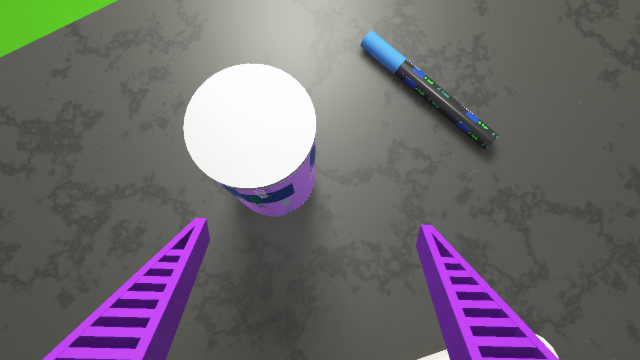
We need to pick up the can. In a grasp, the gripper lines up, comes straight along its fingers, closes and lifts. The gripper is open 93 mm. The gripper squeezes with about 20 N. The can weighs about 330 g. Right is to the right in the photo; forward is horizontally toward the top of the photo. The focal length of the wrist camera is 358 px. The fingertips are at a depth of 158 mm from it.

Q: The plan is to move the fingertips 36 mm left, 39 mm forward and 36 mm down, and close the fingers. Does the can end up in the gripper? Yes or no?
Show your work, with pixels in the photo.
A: Open fingertips: (166, 164) and (332, 169)
Their height above the table: 96 mm
Way in: clear.
The fingers overlap it by 30 mm from their tips.
Width at the pads: 60 mm
Once gripped, the pads press on it about 20° from head-on.
Weight: about 330 g
Center of mass: (265, 157)
The pads can hold that.
Answer: Yes
